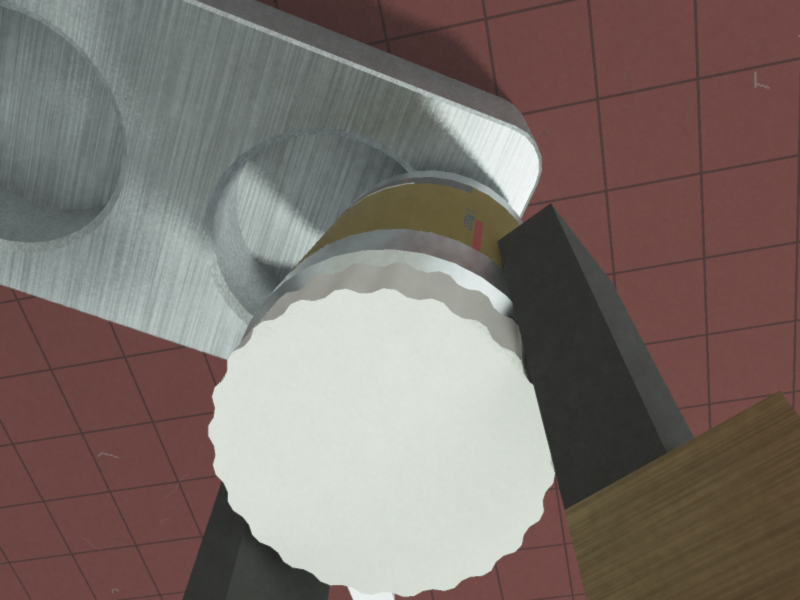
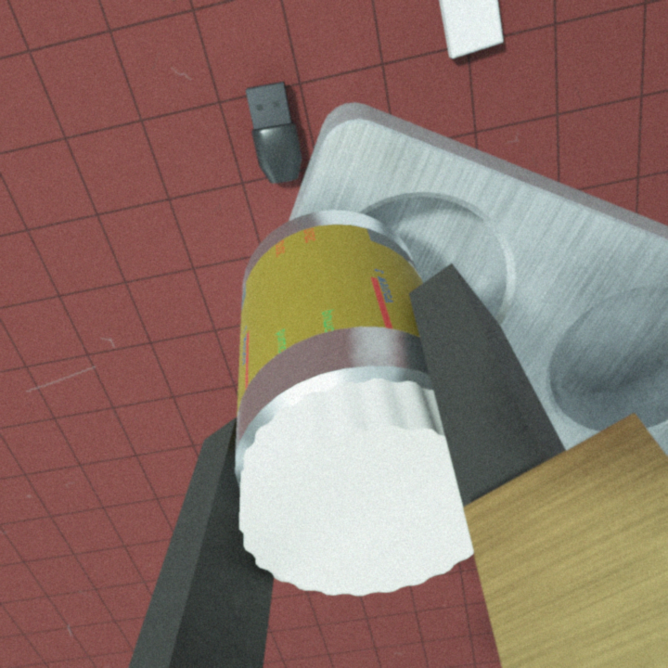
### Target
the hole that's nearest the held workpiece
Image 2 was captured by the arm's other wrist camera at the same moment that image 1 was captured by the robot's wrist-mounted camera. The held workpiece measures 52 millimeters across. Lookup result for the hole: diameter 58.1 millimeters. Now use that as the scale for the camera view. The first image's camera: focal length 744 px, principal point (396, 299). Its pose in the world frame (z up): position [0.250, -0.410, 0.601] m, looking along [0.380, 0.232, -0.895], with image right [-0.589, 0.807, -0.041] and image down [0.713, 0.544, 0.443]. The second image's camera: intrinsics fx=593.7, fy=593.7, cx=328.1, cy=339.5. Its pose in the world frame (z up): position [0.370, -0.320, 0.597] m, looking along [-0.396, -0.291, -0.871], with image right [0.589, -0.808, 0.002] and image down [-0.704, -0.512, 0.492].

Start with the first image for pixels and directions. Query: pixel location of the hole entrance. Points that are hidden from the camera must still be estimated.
(325, 250)
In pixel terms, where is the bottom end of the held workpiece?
(430, 274)
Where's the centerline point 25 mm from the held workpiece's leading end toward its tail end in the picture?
(420, 309)
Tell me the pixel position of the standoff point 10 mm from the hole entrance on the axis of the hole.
(319, 266)
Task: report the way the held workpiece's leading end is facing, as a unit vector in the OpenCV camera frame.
[0.13, -0.33, 0.93]
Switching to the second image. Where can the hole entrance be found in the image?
(415, 290)
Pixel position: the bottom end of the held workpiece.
(329, 288)
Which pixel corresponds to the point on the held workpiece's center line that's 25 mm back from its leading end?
(338, 336)
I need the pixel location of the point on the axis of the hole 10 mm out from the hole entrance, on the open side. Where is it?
(419, 304)
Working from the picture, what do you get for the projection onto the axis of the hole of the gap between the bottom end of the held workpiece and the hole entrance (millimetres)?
6
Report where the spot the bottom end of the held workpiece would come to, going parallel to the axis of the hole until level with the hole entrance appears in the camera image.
(329, 280)
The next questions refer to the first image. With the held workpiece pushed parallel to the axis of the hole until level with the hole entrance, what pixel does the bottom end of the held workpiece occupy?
(430, 264)
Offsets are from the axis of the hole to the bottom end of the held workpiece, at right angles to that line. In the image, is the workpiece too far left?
No
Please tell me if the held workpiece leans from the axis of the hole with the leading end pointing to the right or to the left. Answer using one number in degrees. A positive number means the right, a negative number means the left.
+6
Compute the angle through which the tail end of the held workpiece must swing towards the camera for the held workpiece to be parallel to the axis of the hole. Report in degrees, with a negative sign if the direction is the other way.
-6
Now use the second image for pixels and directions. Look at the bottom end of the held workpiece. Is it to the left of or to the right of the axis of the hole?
left
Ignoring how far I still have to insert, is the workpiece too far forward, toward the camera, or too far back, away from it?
It's too far forward.
